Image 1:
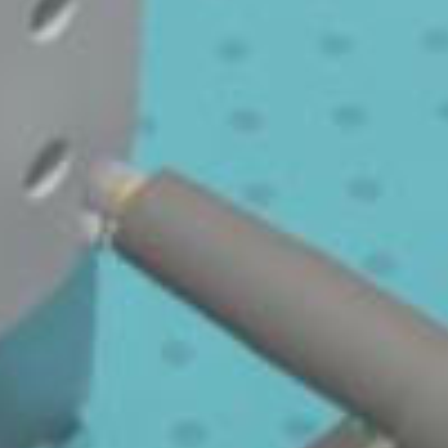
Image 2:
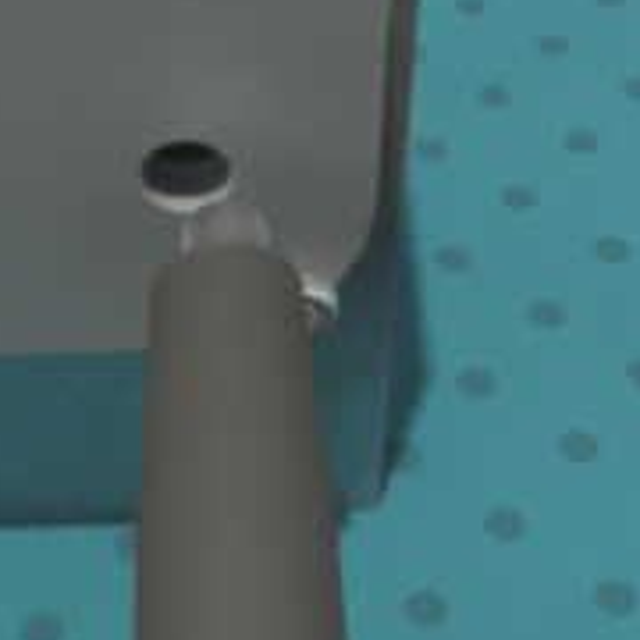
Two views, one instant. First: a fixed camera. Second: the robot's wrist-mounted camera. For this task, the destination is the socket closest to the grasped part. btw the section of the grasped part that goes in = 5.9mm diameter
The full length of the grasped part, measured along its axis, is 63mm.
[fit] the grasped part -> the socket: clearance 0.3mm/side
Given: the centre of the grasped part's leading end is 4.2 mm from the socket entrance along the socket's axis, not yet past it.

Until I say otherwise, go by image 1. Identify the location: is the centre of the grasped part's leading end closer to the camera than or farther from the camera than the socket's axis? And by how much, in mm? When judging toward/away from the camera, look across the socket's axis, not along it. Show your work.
Image 1: tip at (97, 182), socket at (48, 168)
Image 2: tip at (225, 228), socket at (186, 177)
Let g be the gap along the axis, d the offset away from image 1's camera, and s the offset downward in image 1
s ≈ -1.4 mm
In image 1 it looks 4.9 mm out along the axis: 0.88 g + 0.47 d = 4.9
In image 2 it looks 2.8 mm across the axis (right is positive): 0.66 d - 0.75 s = 2.8
Solving: g = 4.2 mm, d = 2.7 mm
So: 2.7 mm farther
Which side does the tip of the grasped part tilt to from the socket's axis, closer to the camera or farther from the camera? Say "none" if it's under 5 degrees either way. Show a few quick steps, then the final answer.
Tip at (97, 182)
30 mm back along its center line: (327, 327)
If it were straight, that would be at (325, 327)
The difference has a component of 1.2 px farther from the camera
At about 4.15 px/mm, that's 1.2 / 4.15 = 0.3 mm
Its rear end leans asin(0.3 / 30) = 1° that way, so its tip points closer to the camera
So: none
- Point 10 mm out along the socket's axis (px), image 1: (123, 215)
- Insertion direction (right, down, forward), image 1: [-0.75, -0.52, 0.41]
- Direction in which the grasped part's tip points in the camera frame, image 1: [-0.76, -0.52, 0.40]
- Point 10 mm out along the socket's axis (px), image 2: (186, 278)
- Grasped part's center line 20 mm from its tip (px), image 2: (233, 454)
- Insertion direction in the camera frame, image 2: [-0.02, -0.75, 0.67]
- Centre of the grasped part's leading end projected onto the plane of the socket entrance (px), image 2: (224, 187)
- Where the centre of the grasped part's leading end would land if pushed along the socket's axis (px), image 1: (66, 162)
